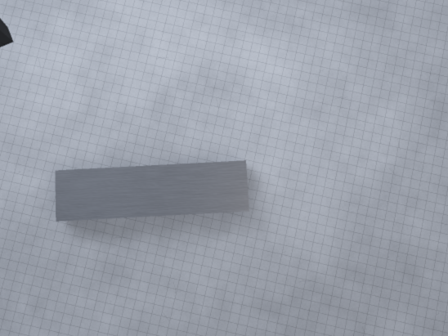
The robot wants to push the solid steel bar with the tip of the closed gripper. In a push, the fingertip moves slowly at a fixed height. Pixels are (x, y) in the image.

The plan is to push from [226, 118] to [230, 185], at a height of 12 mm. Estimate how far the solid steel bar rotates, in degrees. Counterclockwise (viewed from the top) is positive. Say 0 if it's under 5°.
-15
